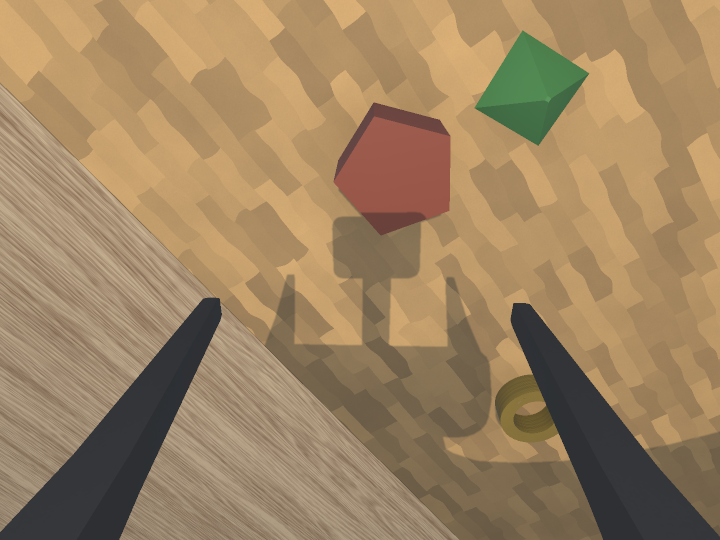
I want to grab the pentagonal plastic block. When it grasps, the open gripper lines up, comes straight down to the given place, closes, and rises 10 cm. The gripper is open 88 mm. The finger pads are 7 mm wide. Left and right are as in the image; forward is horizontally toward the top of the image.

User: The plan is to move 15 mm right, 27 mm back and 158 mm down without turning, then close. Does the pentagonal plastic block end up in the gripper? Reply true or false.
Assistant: false
